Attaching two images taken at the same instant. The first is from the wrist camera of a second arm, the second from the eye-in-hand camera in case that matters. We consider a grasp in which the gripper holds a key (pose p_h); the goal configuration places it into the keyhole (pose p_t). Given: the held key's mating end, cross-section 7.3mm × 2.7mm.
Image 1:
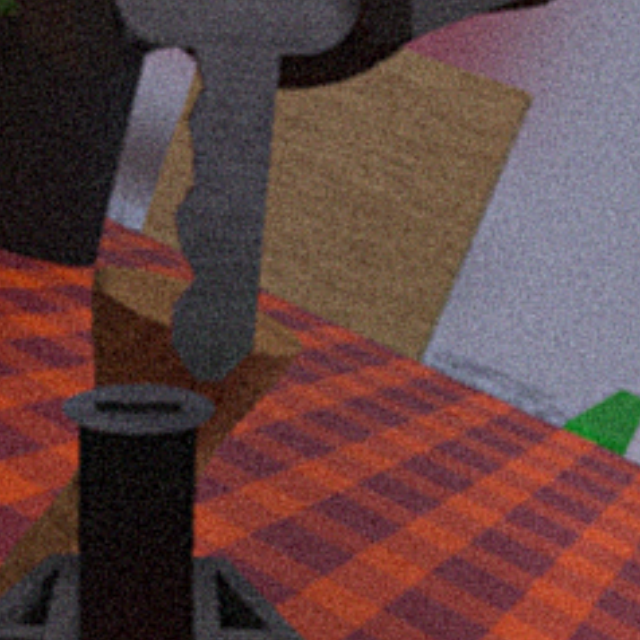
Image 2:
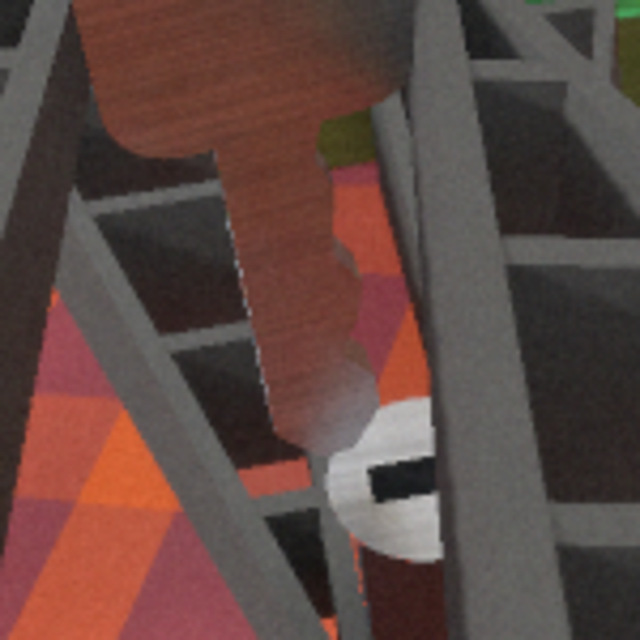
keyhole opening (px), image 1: (138, 407)
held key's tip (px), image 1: (206, 375)
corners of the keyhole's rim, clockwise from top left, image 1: (95, 401), (182, 403), (182, 414), (93, 412)
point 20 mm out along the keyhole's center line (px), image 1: (141, 177)
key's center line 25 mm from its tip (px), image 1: (229, 73)
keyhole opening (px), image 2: (427, 475)
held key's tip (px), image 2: (333, 436)
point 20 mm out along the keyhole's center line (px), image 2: (403, 240)
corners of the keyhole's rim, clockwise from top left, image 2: (366, 467), (480, 447), (490, 483), (374, 505)
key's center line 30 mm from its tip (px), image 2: (260, 71)
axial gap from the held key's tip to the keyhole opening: 3.5 mm
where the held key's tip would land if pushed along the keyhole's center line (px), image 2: (338, 475)
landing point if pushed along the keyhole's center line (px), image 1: (204, 414)
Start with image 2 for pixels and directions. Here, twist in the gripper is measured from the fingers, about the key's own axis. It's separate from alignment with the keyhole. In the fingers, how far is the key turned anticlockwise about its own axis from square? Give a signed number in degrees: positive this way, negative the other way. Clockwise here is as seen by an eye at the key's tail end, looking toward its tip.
13
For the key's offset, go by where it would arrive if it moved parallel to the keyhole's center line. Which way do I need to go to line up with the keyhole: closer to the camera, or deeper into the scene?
Closer to the camera.
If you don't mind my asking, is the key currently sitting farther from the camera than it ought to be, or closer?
farther
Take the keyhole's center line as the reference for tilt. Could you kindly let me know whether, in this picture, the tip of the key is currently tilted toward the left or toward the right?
The tip is tilted toward the right.
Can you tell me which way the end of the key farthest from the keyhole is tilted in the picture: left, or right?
Left
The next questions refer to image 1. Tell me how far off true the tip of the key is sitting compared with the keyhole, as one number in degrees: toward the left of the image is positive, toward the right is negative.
3°
